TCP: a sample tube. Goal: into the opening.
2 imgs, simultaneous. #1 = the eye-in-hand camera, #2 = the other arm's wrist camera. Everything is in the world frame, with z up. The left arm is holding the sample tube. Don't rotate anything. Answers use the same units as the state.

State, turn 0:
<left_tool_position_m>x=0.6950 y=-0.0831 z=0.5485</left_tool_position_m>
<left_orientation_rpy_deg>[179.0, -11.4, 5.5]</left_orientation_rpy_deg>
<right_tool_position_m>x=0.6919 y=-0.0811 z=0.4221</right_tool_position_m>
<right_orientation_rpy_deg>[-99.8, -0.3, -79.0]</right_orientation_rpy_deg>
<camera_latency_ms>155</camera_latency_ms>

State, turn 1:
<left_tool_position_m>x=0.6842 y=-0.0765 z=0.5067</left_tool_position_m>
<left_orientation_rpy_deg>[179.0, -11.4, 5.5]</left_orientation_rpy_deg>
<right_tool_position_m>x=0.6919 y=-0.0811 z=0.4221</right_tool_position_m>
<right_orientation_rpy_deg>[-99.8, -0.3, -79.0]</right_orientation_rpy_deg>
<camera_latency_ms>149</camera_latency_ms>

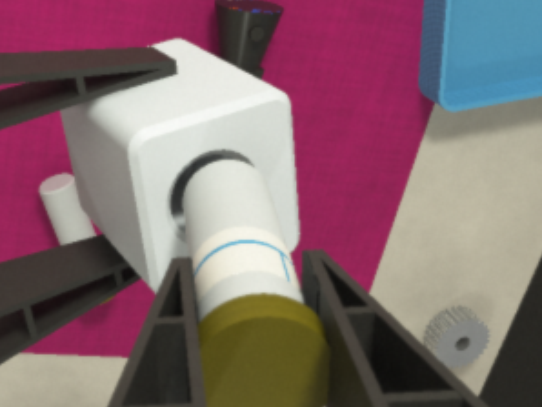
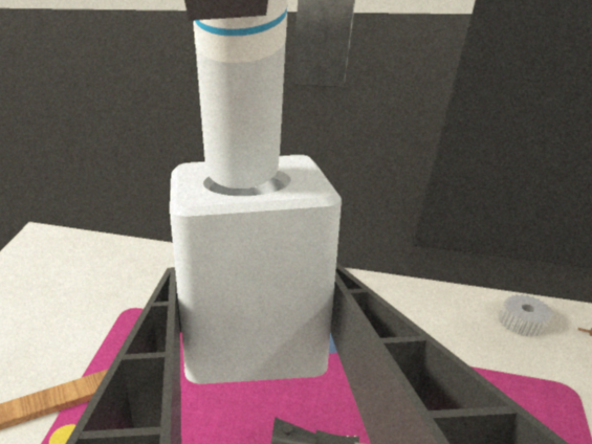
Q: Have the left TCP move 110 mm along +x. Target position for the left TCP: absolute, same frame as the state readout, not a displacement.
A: x=0.7942 y=-0.0765 z=0.5067
